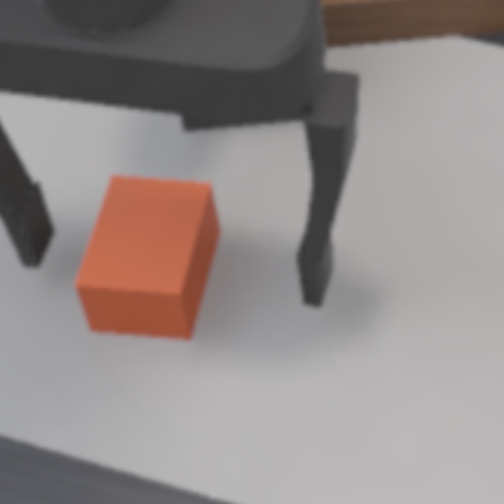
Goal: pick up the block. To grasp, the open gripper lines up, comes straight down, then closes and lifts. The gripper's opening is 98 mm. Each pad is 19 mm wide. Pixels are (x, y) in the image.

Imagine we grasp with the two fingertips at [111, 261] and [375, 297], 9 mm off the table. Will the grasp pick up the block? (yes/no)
no
